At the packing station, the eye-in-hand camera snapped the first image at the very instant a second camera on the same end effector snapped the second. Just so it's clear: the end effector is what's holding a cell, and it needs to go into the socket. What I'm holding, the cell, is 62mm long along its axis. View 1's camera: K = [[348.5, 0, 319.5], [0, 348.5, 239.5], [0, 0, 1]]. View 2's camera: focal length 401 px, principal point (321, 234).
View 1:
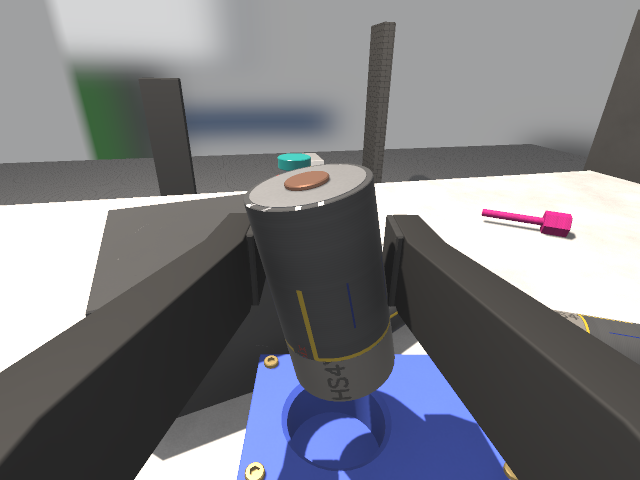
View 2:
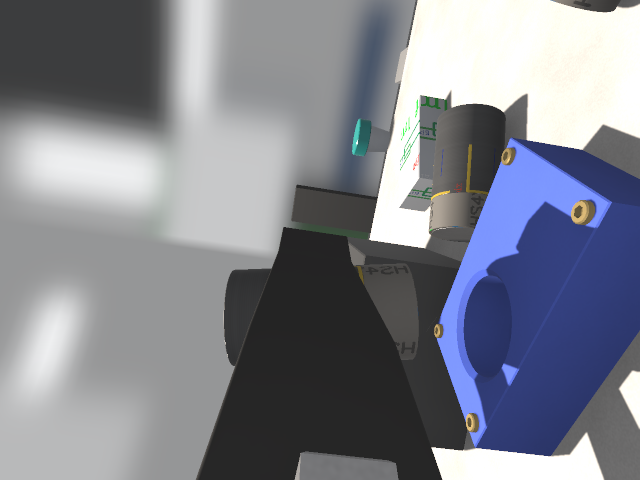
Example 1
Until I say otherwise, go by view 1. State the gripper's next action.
Swing the cell's tail end 11.1 deg right and 2.6 deg away from the camera, pivoting on its tip. Shift the cell 1.7 mm left. Then guide it straight in.
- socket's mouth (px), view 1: (336, 415)
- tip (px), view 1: (344, 358)
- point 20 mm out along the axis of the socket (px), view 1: (338, 374)
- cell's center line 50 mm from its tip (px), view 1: (315, 222)
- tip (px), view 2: (408, 310)
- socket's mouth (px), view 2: (480, 324)
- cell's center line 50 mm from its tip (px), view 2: (265, 315)
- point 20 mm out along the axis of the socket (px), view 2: (426, 316)
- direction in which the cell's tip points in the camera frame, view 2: [1.00, -0.04, 0.00]
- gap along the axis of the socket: 27.2 mm
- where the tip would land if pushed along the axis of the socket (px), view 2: (482, 320)
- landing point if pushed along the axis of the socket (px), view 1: (340, 415)
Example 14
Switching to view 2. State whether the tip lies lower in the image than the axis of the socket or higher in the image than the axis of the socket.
higher
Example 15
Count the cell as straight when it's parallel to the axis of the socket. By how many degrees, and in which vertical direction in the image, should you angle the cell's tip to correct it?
9.8° down
